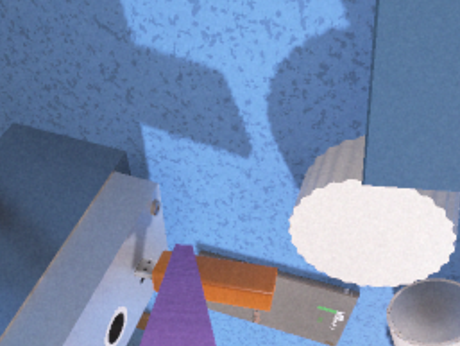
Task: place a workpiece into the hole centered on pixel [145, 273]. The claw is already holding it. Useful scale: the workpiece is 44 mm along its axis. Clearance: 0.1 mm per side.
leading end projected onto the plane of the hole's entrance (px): [136, 266]
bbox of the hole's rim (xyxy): [140, 263, 150, 283]
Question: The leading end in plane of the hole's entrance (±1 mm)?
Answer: yes
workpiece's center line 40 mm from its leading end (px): [259, 287]
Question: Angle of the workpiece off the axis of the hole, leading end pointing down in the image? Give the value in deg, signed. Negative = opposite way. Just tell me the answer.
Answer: 8
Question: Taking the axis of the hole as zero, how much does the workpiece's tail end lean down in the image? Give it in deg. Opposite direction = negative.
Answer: -8
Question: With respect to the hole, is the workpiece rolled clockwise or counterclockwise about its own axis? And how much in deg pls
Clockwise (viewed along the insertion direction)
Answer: Can't tell exactly from this view: somewhere between 38° clockwise and 5° clockwise. A closer look or another angle would help.
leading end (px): [138, 267]
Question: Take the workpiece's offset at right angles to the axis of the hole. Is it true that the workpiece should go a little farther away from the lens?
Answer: Yes
